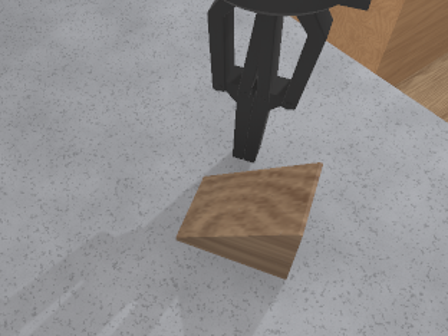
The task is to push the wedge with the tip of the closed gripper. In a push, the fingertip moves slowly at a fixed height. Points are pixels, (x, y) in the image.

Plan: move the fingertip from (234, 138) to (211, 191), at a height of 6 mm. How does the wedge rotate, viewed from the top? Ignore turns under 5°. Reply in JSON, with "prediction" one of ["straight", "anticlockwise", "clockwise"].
{"prediction": "anticlockwise"}

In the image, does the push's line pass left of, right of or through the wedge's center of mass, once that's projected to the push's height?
Left of it

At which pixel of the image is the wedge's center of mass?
(261, 216)

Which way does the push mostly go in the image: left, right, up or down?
down
